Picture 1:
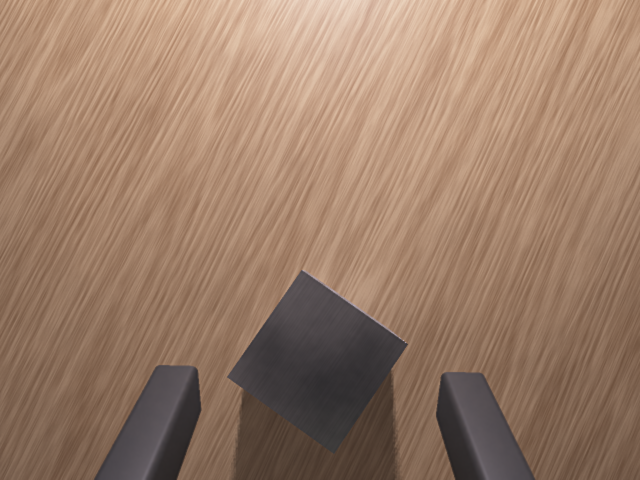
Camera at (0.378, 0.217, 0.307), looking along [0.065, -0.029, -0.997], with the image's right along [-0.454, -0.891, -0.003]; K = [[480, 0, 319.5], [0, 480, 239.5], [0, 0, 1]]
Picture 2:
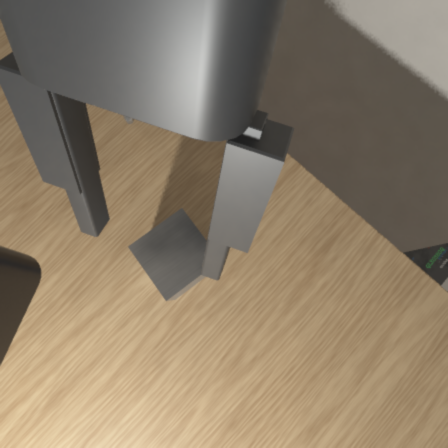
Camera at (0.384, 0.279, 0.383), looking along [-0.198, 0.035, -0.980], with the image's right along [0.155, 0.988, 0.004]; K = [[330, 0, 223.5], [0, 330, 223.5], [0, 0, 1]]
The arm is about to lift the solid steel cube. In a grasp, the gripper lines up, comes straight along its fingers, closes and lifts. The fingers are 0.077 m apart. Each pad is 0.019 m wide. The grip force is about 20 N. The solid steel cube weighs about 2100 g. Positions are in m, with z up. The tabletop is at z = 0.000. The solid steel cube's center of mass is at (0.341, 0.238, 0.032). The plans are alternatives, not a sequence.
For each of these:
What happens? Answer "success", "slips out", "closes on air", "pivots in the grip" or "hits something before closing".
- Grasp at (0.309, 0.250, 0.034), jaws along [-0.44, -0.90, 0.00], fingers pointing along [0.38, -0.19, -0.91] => slips out
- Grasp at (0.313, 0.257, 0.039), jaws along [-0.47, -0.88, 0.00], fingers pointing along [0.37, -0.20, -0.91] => slips out
